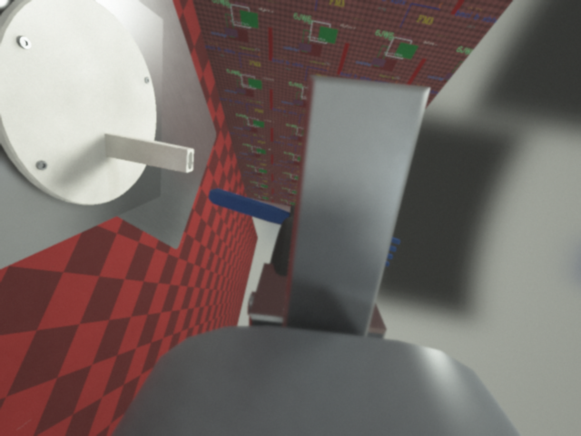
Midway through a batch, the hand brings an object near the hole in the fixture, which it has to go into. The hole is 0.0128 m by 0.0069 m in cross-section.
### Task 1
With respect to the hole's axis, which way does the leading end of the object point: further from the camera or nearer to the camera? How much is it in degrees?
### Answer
further, 5°
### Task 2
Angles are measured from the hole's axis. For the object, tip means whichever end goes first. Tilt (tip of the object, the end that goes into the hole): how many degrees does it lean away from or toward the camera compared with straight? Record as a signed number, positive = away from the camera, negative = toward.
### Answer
5°
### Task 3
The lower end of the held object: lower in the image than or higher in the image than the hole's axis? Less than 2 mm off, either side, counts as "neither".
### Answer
lower
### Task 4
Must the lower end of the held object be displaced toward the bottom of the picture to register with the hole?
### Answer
no
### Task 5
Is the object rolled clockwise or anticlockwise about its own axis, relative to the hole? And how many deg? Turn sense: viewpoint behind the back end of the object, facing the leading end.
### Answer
Can't tell exactly from this view: somewhere between 15° clockwise and 13° anticlockwise. I'd look again from closer, or from another side.
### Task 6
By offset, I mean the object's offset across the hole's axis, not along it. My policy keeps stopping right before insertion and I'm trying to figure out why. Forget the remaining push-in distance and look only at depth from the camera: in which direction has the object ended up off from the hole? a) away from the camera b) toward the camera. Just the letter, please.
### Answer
b
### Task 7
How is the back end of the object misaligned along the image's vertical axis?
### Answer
Tilted down
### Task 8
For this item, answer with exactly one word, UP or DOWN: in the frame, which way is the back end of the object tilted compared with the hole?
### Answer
DOWN
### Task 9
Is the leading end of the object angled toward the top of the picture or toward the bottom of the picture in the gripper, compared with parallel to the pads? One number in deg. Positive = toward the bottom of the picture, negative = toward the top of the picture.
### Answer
-10
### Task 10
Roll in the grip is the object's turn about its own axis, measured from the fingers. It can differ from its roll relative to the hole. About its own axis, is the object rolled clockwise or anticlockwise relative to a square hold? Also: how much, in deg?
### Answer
Can't tell exactly from this view: somewhere between 14° clockwise and 14° anticlockwise. A closer look or another angle would help.
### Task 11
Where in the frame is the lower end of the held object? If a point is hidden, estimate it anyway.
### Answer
(210,194)
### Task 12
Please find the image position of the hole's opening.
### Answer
(190,160)
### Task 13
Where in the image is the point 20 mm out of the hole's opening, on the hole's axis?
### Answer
(217,166)
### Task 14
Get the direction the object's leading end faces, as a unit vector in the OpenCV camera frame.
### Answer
[-0.95, -0.30, 0.07]
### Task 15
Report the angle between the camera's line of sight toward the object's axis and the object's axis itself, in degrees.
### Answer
68°
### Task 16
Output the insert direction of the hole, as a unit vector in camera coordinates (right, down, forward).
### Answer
[-0.98, -0.20, 0.00]
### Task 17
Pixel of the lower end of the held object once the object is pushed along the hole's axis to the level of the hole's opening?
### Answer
(172,186)
